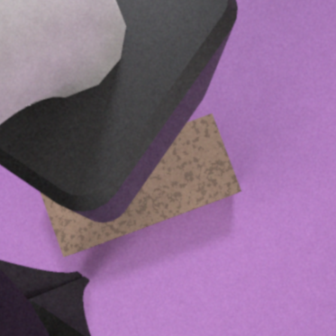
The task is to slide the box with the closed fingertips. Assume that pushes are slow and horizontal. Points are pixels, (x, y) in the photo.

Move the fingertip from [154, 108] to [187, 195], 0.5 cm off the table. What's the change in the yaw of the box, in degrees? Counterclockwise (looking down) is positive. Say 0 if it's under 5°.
-39
